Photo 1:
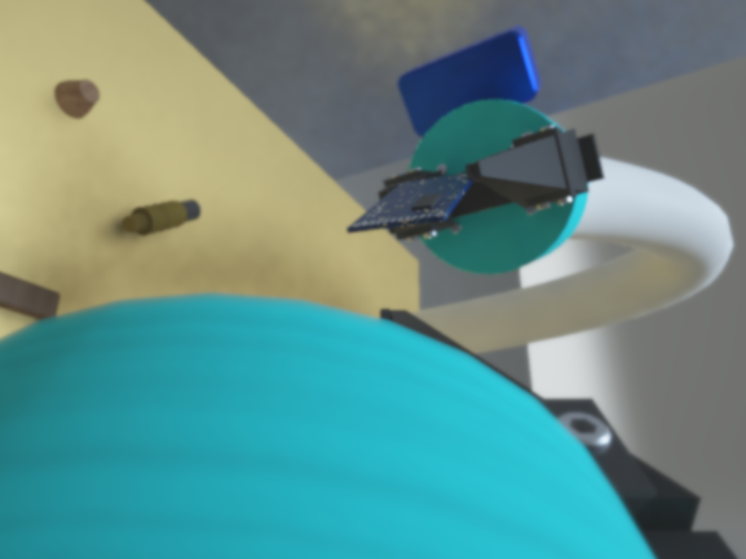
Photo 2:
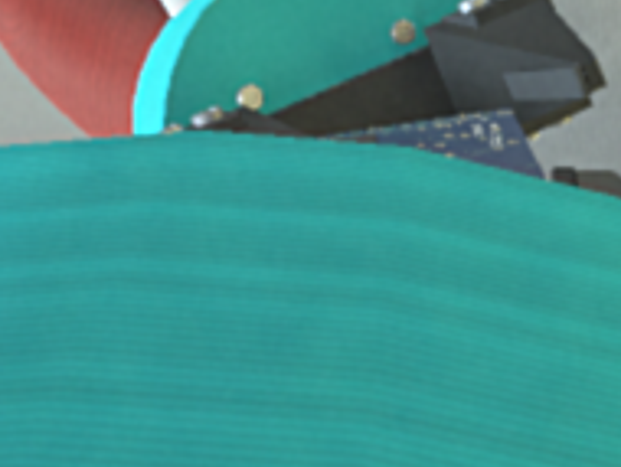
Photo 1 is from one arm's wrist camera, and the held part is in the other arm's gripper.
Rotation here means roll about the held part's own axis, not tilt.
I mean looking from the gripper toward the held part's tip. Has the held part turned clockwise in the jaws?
no
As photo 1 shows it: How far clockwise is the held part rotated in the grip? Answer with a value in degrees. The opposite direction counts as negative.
8
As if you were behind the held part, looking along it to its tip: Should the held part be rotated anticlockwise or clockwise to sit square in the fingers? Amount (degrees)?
8° clockwise
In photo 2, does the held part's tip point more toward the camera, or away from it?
away
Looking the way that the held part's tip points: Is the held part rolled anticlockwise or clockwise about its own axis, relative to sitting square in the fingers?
anticlockwise
